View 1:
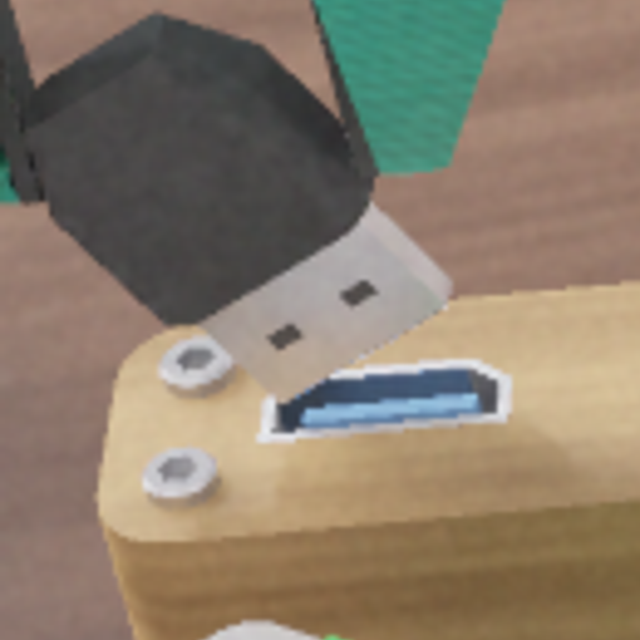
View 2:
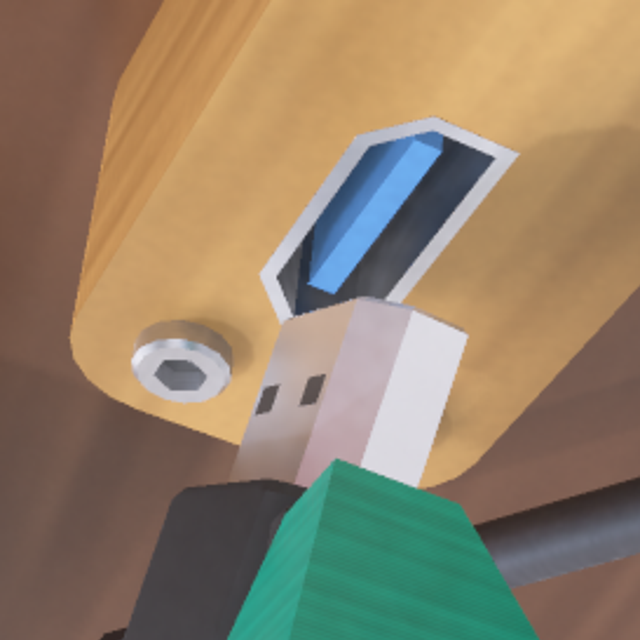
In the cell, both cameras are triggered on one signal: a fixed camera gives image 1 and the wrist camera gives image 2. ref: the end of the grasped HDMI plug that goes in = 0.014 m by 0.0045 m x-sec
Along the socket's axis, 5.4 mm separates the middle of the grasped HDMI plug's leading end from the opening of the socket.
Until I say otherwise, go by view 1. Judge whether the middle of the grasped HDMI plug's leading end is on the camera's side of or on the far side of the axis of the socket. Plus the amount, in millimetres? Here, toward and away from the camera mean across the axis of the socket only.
camera's side, 0.1 mm
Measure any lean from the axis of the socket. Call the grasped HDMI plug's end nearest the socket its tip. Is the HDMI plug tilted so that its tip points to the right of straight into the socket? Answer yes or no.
yes
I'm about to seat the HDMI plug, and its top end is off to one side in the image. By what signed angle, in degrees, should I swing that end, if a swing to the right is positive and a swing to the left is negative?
28.3°
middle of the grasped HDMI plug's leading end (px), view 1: (370, 336)
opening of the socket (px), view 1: (387, 398)
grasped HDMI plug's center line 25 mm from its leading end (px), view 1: (104, 82)
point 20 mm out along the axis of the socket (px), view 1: (324, 160)
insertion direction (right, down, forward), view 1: [0.05, 0.74, 0.67]
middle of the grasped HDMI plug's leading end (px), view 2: (365, 324)
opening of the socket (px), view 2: (371, 233)
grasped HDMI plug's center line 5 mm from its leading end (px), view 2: (329, 429)
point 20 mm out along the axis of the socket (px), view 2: (337, 594)
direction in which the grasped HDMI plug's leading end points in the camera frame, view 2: [0.31, -0.94, 0.12]
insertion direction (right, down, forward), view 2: [0.02, -0.84, 0.54]
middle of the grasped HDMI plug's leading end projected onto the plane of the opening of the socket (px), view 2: (373, 233)
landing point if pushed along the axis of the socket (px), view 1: (387, 399)
